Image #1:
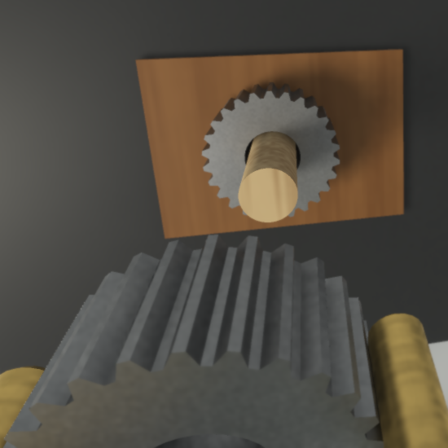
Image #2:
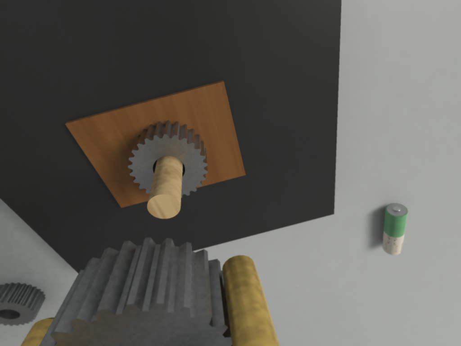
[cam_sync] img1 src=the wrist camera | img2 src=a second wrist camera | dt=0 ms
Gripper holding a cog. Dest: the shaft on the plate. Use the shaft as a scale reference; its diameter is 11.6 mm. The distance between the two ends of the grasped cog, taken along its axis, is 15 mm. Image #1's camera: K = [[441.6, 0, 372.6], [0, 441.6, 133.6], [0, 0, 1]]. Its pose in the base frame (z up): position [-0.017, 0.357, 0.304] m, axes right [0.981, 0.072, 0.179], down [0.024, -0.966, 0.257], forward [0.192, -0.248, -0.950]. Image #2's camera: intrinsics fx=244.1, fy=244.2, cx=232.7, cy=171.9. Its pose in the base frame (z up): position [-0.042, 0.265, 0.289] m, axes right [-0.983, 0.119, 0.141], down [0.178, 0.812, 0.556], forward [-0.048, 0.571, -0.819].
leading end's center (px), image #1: (229, 348)
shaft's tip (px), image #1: (268, 195)
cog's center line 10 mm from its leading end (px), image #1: (214, 431)
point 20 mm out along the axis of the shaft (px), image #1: (262, 245)
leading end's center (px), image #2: (156, 298)
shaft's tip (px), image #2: (164, 207)
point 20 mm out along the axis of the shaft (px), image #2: (157, 253)
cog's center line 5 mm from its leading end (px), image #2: (153, 319)
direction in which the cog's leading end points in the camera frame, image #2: [-0.14, -0.41, 0.90]
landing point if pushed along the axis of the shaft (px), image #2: (168, 195)
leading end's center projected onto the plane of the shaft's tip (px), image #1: (252, 217)

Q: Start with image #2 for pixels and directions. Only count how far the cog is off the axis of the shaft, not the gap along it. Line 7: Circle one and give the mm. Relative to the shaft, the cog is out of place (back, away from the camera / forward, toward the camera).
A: Forward, toward the camera, 6 mm

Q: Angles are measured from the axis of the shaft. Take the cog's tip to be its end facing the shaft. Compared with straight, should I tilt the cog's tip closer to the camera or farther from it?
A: Closer to the camera.

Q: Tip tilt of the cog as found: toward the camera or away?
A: As found, the tip is tilted 9.3° away from the camera.

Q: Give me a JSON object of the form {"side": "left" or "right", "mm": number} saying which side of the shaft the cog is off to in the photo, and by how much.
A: {"side": "right", "mm": 1}

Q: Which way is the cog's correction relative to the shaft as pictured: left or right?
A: Left

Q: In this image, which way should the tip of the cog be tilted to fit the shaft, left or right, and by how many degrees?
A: Left, 2.1 degrees

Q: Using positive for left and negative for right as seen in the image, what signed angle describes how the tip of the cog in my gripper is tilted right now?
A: -2.1°
